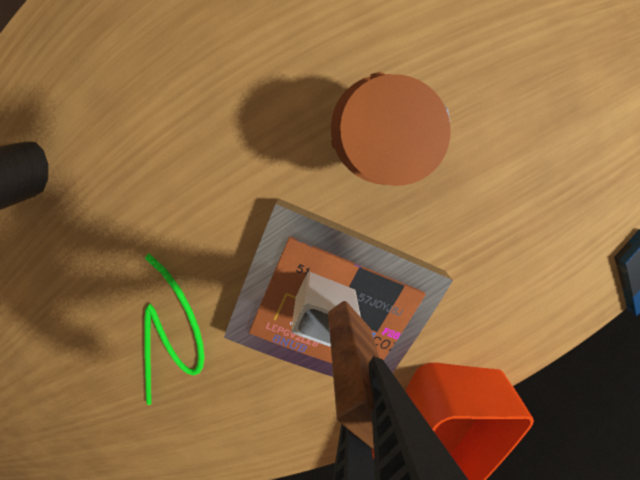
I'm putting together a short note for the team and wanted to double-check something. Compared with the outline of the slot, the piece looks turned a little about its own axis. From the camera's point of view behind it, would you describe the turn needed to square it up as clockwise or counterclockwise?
Counterclockwise
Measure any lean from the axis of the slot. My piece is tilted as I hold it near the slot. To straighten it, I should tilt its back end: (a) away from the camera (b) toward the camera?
a
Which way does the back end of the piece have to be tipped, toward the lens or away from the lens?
Away from the lens
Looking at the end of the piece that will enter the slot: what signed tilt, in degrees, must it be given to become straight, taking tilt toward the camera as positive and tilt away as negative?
5°
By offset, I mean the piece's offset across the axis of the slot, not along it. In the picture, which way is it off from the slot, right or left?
right
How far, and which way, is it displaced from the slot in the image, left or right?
12.2 mm right
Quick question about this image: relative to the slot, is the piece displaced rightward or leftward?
It's displaced rightward.
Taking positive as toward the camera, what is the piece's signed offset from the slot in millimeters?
+6.1 mm
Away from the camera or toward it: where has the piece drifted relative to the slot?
Toward it
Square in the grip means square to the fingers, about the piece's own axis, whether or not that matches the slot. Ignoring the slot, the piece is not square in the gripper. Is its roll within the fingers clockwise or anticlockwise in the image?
Clockwise
